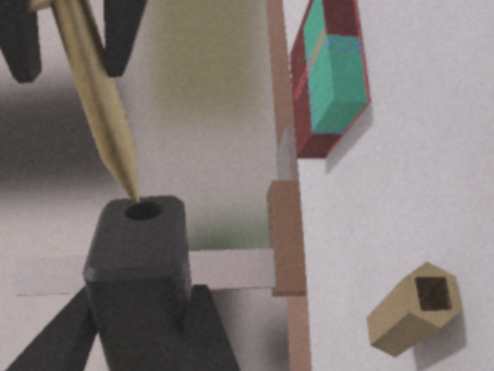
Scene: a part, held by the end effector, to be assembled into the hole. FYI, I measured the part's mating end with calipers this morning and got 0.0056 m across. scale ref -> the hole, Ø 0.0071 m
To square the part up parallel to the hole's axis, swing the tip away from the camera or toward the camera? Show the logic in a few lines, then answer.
If it were straight, the part would be seen about 64° from end-on
It's seen about 72° from end-on
Its tail end leans 72 - 64 = 8° away from the camera, so its tip points toward the camera
Answer: Away

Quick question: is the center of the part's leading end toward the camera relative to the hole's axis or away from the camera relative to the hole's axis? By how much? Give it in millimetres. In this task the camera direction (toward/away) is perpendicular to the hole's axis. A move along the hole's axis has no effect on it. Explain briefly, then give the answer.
Tip at (136, 202), hole at (144, 210)
Gap along the axis ≈ 6.3 mm
Pushed straight in, it lands at (141, 236)
Its miss has a component of 25.2 px toward the camera
Scale that way ≈ 2.79 px/mm
Offset = 25.2 / 2.79 = 9.0 mm
Answer: Toward, 9.0 mm

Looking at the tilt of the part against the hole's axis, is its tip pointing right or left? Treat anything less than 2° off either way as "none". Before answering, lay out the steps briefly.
Tip at (136, 202)
30 mm back along its center line: (74, 18)
If it were straight, that would be at (115, 9)
The difference has a component of 43.0 px left
At about 7.21 px/mm, that's 43.0 / 7.21 = 6.0 mm
Its tail end leans asin(6.0 / 30) = 12° that way, so its tip points right
Answer: Right
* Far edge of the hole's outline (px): (142, 202)
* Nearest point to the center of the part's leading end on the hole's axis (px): (139, 178)
